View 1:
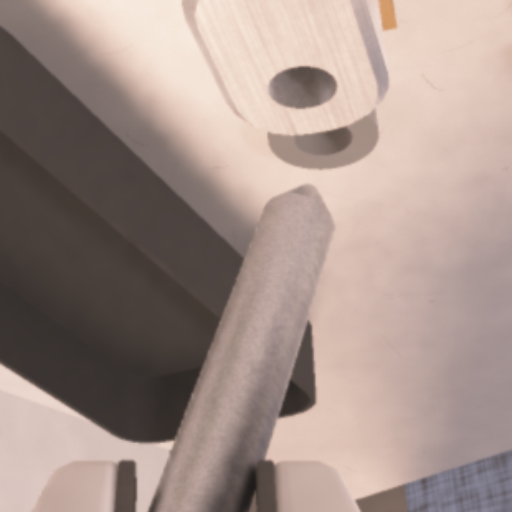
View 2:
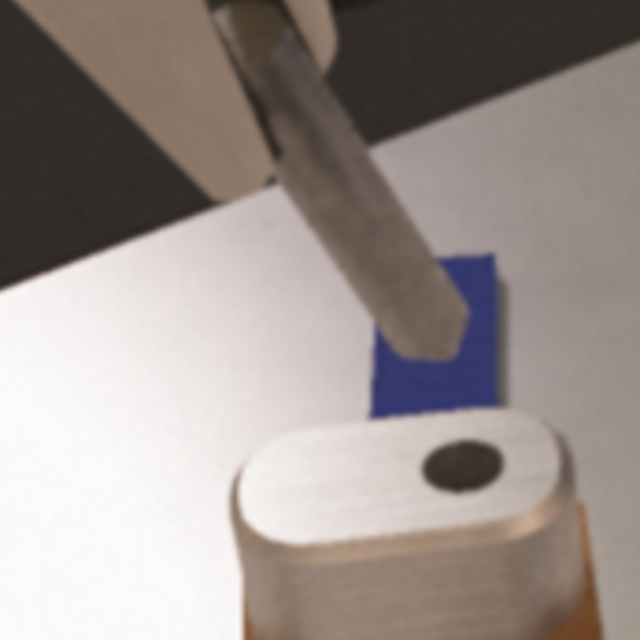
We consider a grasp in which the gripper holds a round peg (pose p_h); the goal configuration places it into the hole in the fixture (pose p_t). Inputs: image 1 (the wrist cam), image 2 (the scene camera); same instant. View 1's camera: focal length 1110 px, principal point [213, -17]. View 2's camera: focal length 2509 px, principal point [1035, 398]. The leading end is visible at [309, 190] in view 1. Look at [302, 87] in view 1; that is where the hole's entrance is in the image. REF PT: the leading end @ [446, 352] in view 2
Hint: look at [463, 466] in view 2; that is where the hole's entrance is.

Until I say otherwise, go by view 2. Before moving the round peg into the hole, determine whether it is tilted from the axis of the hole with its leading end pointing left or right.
right
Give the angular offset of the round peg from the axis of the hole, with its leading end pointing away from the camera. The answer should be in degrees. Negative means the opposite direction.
+14
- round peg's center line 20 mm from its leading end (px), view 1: [270, 303]
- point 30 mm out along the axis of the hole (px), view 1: [315, 274]
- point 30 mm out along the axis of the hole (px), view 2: [437, 266]
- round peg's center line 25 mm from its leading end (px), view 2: [361, 223]
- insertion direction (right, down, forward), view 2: [-0.05, 0.77, 0.63]
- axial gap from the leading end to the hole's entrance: 17.6 mm
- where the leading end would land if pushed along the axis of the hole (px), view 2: [461, 466]
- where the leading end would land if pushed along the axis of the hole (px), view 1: [302, 86]
